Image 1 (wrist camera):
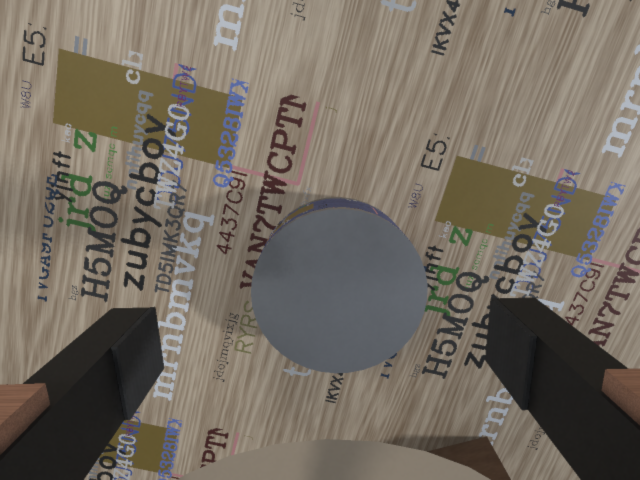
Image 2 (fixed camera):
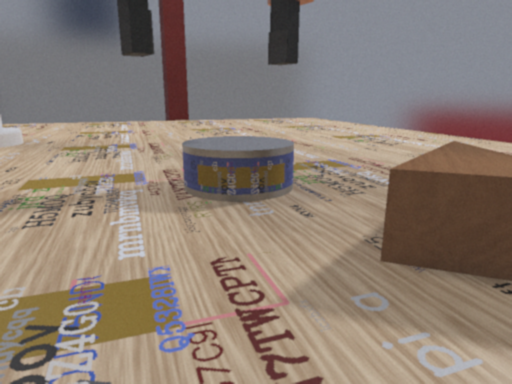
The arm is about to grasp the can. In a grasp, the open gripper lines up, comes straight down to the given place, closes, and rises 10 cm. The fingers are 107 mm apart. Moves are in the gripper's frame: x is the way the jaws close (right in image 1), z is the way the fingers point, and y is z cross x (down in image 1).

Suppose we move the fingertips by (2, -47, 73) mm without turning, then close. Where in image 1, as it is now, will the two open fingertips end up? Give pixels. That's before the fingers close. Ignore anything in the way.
(211, 172) and (436, 165)

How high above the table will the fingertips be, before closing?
21 mm

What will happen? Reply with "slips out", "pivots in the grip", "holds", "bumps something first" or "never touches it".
never touches it
